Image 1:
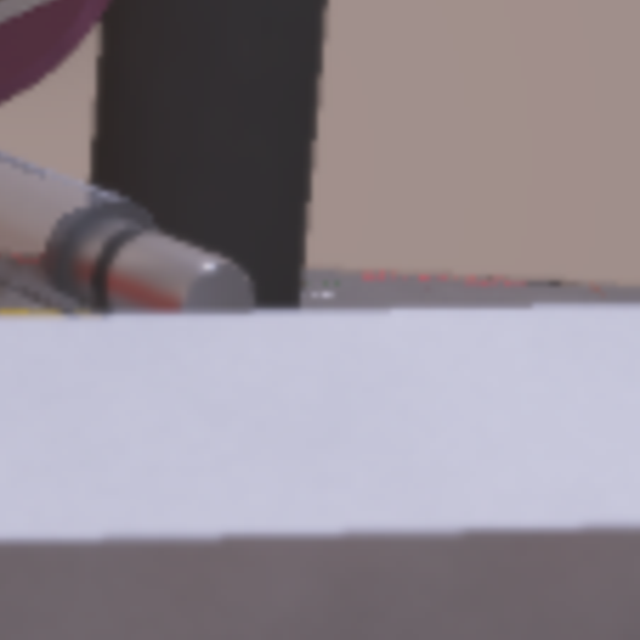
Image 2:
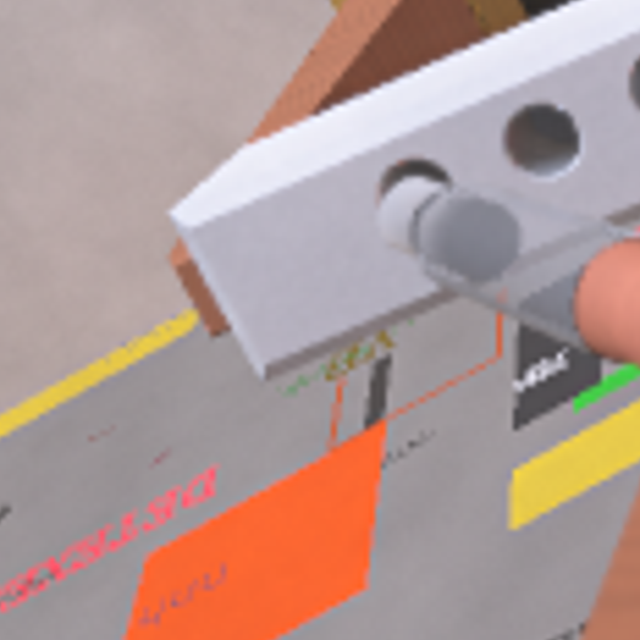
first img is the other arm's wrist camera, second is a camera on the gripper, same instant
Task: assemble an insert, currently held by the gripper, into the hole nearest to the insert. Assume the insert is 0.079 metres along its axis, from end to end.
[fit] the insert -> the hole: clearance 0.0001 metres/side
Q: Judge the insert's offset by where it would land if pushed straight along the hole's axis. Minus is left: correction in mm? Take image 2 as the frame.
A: -2 mm
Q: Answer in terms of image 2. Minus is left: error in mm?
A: 2 mm
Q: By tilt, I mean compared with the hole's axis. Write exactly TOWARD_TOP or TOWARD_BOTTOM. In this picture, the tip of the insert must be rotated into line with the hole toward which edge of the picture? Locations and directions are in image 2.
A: TOWARD_TOP
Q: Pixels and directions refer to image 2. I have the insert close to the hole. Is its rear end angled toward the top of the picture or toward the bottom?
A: Top
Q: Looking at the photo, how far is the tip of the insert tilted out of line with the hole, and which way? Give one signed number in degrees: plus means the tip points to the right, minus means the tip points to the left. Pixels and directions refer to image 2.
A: -34°
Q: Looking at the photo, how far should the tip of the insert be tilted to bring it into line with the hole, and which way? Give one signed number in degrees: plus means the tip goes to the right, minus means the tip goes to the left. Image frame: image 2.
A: 34°
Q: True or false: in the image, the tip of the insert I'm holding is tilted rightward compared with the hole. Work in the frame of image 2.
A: False
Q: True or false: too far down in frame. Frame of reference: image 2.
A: False
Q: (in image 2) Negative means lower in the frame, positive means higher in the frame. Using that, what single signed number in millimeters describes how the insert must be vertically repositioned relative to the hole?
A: -2 mm
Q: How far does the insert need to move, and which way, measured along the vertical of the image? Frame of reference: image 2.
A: 2 mm toward the bottom
